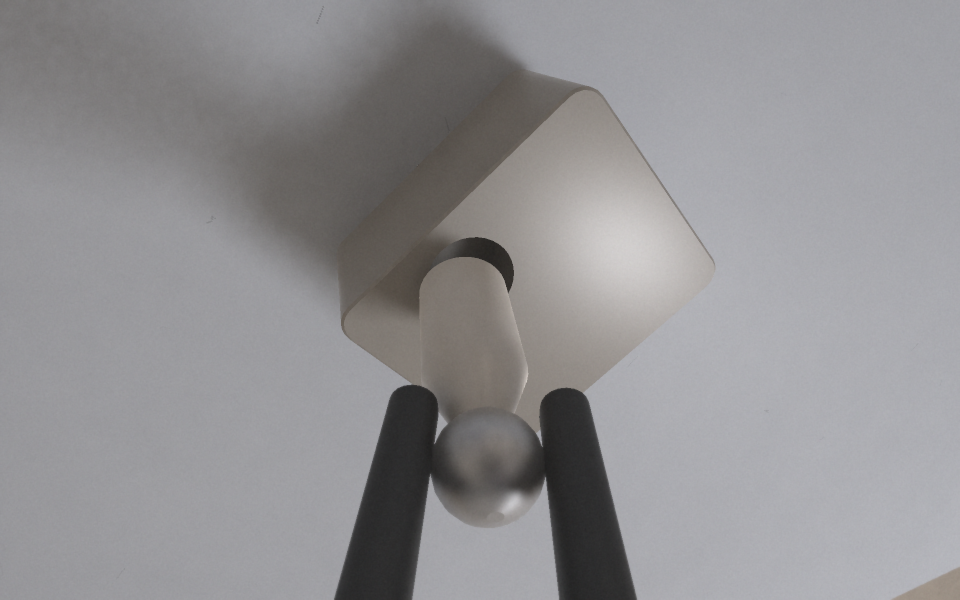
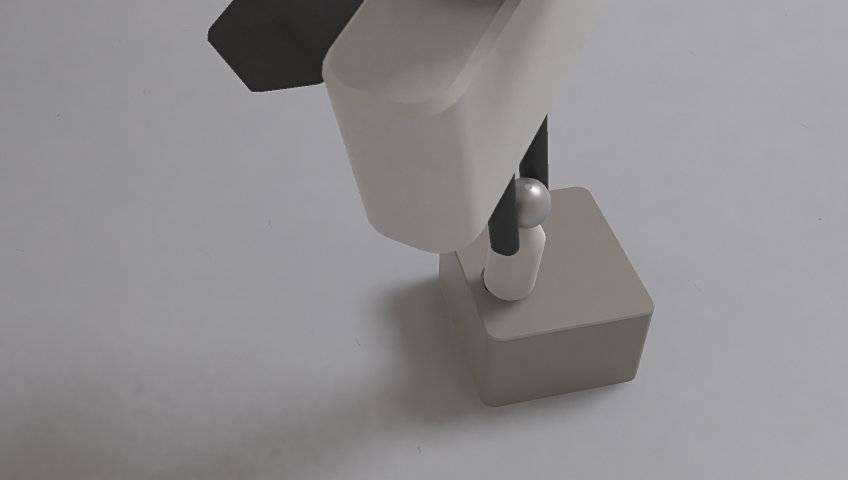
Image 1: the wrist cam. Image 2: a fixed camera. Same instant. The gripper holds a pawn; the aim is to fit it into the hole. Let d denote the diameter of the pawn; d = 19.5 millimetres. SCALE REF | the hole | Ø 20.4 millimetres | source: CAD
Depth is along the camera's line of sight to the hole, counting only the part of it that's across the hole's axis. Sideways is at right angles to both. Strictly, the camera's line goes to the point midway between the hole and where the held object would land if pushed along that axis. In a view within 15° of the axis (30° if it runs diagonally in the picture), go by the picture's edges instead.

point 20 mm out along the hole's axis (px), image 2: (510, 240)
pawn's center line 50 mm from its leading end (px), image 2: (526, 197)
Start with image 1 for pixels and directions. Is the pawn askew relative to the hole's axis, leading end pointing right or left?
right
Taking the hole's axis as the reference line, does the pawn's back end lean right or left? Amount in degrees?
left, 11 degrees
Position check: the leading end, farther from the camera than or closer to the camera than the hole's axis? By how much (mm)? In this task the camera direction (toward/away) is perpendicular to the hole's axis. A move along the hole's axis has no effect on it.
farther, 1 mm
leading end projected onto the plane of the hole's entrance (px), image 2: (508, 284)
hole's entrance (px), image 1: (471, 279)
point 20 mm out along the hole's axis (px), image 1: (496, 322)
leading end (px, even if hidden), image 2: (509, 279)
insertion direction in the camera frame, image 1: [-0.26, -0.46, 0.85]
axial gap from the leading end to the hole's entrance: 3 mm
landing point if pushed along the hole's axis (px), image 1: (460, 288)
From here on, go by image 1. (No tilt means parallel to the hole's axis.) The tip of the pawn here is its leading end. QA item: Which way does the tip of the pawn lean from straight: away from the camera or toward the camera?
The tip leans 2° toward the camera.
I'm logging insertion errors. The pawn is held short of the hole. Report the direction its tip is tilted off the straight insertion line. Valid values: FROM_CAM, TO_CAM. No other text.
TO_CAM
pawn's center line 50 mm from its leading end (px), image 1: (490, 483)
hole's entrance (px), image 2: (506, 278)
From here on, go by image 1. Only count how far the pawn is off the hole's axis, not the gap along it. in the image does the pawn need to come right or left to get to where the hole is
right
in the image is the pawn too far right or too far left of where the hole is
too far left
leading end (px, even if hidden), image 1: (462, 293)
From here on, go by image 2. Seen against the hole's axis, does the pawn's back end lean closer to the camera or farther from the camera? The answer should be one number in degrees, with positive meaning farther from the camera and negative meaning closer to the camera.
-10
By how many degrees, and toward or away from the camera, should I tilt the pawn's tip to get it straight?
10 degrees, toward the camera.
